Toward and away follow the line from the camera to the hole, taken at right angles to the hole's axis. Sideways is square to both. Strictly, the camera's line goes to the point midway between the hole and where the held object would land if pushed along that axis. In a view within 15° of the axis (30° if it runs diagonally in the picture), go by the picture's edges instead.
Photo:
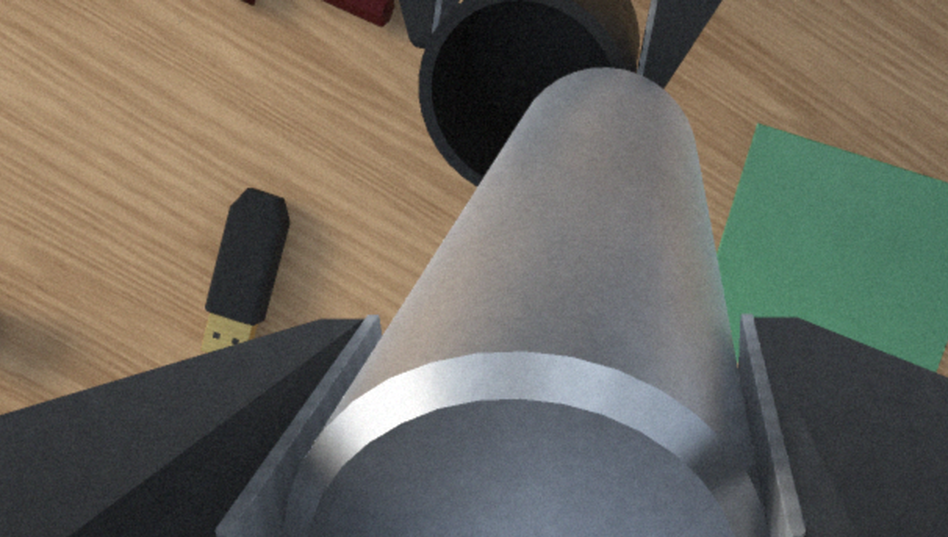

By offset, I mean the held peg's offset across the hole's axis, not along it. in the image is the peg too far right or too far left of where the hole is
too far right

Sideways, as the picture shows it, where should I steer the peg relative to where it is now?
Further left

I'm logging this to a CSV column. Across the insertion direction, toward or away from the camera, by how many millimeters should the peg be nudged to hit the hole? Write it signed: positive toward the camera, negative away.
3.7

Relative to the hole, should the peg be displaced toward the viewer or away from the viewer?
Toward the viewer

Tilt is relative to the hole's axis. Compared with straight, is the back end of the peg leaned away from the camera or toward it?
Toward the camera

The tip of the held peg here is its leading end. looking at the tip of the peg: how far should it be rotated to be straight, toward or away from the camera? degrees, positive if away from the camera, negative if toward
-4°
